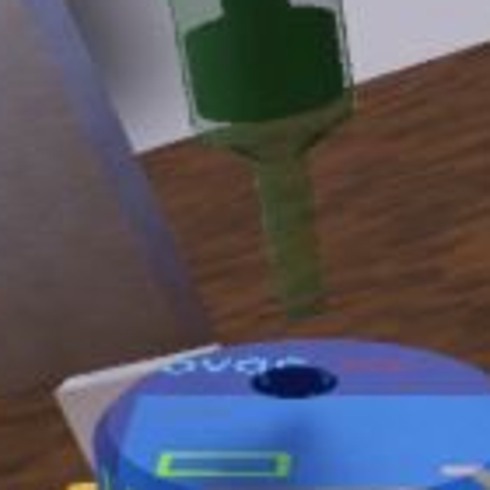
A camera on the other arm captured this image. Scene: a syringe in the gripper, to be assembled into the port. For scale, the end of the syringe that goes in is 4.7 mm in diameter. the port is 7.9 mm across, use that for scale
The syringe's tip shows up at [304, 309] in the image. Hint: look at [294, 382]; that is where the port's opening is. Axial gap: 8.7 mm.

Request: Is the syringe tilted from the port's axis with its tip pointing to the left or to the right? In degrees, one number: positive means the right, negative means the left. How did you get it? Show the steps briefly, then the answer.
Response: Tip at [304, 309]
20 mm back along its center line: [268, 82]
If it were straight, that would be at [300, 76]
The difference has a component of 32.2 px to the left
At about 12.39 px/mm, that's 32.2 / 12.39 = 2.6 mm
Its tail end leans asin(2.6 / 20) = 7° that way, so its tip points to the right
Answer: 7

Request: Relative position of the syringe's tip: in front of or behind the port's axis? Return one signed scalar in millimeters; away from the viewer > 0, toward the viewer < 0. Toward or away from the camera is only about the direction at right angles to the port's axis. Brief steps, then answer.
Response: Tip at [304, 309], port at [294, 382]
Gap along the axis ≈ 8.7 mm
Pushed straight in, it lands at [305, 403]
Its miss has a component of 21.4 px toward the viewer
Scale that way ≈ 4.33 px/mm
Offset = 21.4 / 4.33 = 4.9 mm
Answer: -4.9

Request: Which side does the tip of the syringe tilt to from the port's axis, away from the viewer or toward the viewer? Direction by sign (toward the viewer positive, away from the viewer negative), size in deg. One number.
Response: -3

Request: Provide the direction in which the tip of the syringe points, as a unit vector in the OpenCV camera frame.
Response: [0.15, 0.89, 0.43]
